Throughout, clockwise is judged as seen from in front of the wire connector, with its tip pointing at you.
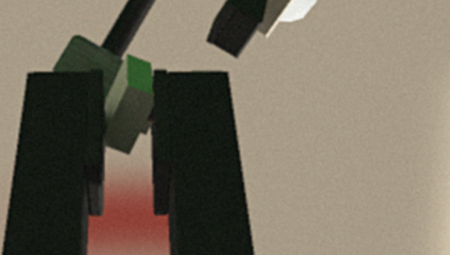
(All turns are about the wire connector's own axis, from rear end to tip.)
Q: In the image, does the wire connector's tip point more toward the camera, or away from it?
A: Away
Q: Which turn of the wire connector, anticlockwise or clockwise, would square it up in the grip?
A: Clockwise
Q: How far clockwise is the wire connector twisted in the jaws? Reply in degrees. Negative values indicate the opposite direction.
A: -23
